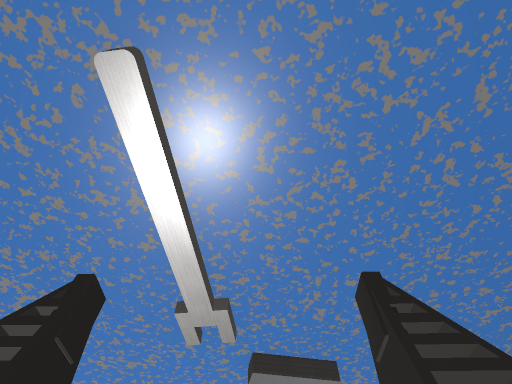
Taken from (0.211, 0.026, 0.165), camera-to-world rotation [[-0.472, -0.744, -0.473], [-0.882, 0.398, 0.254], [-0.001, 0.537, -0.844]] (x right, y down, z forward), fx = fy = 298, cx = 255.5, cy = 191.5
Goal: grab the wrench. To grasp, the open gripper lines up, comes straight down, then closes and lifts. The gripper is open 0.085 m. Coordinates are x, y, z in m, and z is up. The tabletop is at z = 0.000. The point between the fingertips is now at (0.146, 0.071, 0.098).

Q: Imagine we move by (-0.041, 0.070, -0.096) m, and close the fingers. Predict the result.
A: It's held firmly, and lifts cleanly.
